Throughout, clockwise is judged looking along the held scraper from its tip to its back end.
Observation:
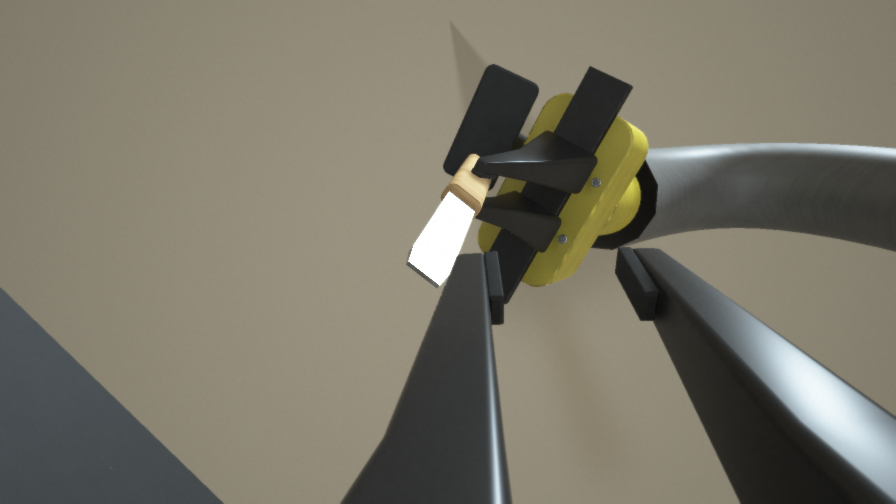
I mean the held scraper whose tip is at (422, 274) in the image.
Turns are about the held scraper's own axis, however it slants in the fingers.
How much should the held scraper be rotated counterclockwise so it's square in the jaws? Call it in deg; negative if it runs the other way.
12
